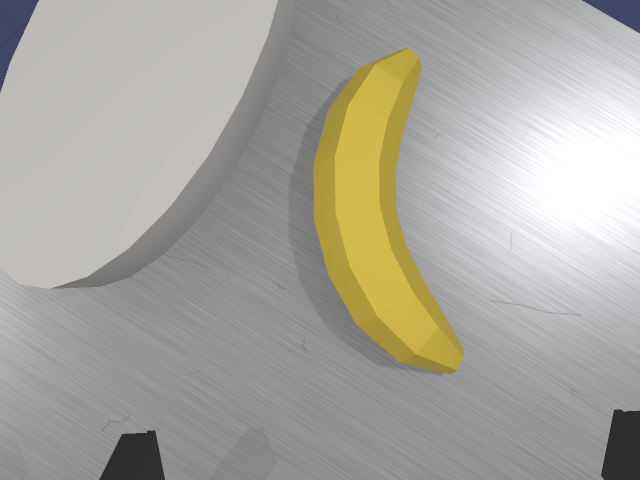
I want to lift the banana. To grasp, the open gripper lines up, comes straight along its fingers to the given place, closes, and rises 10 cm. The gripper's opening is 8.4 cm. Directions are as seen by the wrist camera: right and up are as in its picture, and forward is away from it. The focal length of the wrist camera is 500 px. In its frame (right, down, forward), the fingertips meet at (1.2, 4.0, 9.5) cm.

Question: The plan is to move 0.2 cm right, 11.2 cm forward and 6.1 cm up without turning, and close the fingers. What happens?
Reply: It's held firmly, and lifts cleanly.
